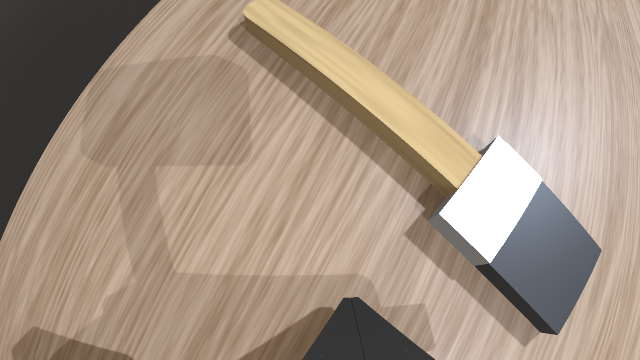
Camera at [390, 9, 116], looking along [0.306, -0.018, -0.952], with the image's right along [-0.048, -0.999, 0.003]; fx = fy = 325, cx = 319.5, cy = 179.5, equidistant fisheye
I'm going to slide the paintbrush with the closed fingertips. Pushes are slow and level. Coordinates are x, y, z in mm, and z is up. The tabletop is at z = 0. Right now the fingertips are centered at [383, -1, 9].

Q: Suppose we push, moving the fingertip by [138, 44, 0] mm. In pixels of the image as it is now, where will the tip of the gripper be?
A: [238, 0]

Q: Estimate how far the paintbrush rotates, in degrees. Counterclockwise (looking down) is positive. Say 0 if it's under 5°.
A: 0

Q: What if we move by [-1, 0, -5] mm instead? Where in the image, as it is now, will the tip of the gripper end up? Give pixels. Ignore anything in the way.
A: [349, 304]

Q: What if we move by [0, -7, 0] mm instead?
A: [372, 300]
